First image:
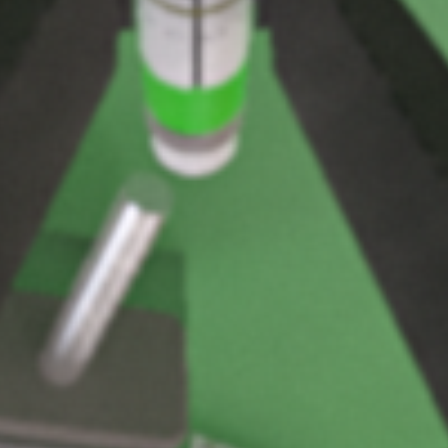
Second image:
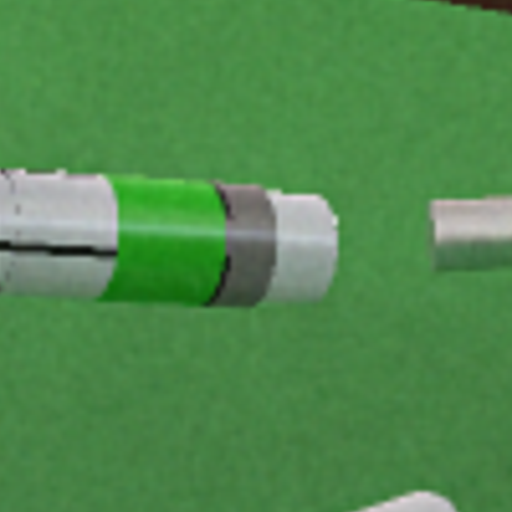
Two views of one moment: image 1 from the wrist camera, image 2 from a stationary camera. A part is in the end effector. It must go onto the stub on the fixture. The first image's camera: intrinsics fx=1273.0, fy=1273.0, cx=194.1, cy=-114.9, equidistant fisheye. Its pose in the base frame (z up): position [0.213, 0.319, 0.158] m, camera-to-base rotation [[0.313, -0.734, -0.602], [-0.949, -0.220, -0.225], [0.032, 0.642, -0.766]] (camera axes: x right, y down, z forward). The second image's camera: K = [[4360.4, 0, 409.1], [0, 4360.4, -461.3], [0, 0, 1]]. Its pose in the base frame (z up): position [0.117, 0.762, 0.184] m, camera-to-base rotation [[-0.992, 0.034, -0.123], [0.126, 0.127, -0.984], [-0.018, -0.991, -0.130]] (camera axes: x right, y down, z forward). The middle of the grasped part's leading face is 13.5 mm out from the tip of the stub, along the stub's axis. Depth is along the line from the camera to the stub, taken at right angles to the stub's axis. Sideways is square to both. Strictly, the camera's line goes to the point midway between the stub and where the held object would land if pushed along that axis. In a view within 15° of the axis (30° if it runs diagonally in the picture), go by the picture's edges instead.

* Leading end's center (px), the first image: x=194, y=137
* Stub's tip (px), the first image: x=148, y=193
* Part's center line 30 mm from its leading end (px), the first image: x=194, y=35
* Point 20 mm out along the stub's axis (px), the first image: x=187, y=117
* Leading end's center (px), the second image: x=314, y=250
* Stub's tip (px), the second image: x=431, y=237
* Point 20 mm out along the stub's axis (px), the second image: x=260, y=246
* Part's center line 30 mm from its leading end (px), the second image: x=79, y=237
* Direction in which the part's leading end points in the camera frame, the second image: [0.89, 0.12, 0.45]
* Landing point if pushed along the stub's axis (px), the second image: x=427, y=244
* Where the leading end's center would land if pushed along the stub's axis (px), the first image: x=168, y=187
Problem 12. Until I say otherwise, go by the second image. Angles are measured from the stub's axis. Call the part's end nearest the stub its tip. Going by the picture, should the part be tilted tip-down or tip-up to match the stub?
tip-up
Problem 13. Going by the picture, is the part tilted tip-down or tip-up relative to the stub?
tip-down
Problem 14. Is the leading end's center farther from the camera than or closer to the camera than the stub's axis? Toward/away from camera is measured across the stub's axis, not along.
Farther
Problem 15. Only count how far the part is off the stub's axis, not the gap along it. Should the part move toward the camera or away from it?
toward
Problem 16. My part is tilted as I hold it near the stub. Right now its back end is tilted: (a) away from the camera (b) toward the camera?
b
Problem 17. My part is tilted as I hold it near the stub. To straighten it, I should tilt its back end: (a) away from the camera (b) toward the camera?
a
